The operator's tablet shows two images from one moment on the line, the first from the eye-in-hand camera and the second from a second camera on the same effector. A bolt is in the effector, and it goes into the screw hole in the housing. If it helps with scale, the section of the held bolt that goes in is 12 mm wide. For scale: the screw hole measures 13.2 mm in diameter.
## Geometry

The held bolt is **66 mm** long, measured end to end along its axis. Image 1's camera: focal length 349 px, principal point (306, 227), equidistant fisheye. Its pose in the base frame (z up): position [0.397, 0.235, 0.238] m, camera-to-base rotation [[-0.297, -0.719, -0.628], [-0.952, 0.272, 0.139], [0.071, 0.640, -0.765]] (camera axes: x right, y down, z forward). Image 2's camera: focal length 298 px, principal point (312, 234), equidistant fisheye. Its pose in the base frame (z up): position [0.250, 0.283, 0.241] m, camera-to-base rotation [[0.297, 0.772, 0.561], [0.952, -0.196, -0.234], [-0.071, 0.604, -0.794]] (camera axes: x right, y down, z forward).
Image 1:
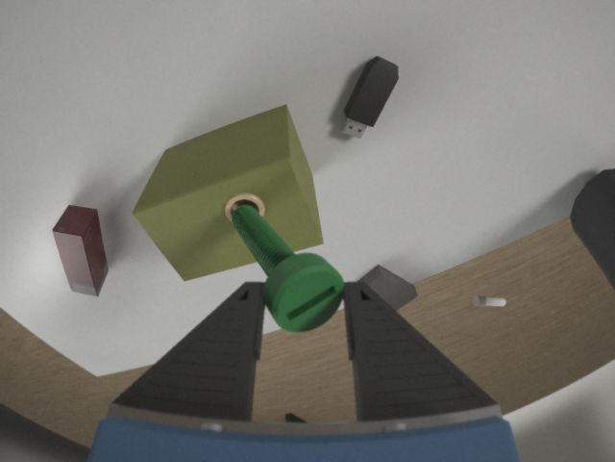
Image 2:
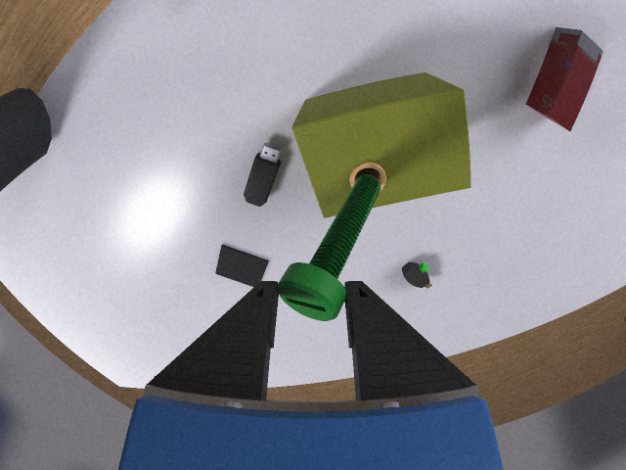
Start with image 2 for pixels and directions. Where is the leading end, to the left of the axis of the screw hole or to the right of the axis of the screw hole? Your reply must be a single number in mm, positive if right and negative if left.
0.0
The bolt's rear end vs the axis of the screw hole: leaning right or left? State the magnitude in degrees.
25 degrees left
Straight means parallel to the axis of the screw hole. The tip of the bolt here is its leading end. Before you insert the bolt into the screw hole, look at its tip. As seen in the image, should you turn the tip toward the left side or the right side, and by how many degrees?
The left side, 25 degrees
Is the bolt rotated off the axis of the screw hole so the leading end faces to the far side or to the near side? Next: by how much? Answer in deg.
8 degrees to the near side
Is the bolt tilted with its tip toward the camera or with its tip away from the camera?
It's tilted 8° with its tip toward the camera.
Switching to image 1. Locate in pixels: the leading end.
(244, 217)
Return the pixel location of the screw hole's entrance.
(244, 211)
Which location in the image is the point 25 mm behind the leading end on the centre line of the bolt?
(263, 241)
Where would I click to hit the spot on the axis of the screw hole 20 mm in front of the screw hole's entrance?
(241, 242)
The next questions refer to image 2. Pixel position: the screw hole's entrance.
(368, 180)
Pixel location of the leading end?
(369, 184)
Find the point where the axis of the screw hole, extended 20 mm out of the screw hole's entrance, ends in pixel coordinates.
(372, 202)
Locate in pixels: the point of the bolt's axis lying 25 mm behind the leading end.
(349, 221)
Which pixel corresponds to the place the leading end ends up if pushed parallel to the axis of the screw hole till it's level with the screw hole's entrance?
(368, 180)
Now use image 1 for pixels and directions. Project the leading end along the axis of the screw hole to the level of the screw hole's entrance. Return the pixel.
(244, 211)
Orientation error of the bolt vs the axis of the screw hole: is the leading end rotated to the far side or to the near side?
Far side
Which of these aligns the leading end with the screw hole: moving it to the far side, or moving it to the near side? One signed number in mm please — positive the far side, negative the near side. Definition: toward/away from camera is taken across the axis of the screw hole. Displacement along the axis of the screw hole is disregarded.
0.0
